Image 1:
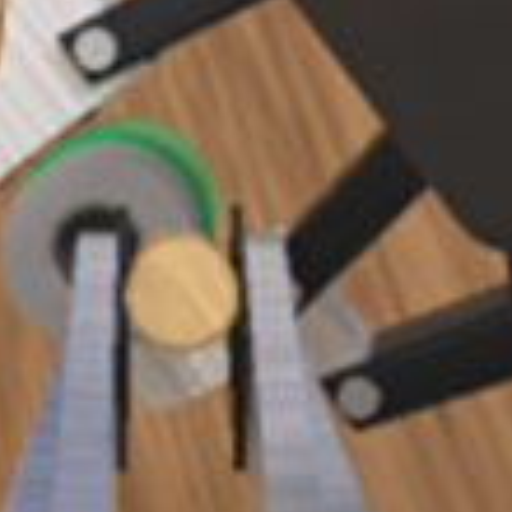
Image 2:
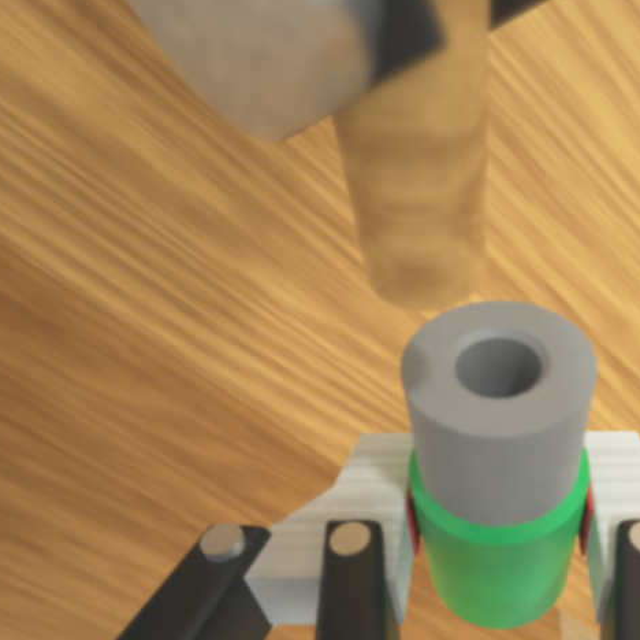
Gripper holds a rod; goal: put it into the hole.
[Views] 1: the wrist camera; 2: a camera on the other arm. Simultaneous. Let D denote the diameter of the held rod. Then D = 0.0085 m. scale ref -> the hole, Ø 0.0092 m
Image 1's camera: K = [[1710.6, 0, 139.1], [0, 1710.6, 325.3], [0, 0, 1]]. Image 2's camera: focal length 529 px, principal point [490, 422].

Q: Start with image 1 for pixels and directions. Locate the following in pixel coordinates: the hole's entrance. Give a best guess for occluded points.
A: [96, 252]

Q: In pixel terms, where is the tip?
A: [176, 272]

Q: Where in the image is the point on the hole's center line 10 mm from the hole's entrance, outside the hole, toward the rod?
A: [87, 266]

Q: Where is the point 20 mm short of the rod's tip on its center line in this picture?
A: [180, 286]

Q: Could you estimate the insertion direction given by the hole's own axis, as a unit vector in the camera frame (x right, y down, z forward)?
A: [0.06, -0.18, 0.98]

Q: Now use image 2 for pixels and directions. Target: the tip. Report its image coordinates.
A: [426, 275]

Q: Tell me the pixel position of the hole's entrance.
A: [498, 360]

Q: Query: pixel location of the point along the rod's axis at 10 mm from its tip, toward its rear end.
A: [413, 136]

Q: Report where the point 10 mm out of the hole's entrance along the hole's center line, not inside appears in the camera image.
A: [497, 278]

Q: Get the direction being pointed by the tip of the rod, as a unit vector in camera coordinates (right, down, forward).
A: [-0.02, 0.57, 0.82]

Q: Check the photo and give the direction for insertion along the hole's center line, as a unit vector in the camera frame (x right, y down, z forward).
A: [0.01, 0.65, 0.76]

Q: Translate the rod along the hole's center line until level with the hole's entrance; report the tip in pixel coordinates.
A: [443, 413]

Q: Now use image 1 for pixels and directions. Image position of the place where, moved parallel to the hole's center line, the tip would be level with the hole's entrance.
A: [183, 250]

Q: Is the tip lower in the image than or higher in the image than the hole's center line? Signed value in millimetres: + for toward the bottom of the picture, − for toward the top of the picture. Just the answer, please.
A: -0.3

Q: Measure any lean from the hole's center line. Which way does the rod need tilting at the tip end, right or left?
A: Right

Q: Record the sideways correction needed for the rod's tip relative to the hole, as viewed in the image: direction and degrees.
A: Right, 3.2°

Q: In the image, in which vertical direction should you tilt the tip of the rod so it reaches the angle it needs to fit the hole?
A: Up

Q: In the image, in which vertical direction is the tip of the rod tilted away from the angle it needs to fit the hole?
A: Down

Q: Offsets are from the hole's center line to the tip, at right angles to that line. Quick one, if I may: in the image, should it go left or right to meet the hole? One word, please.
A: left
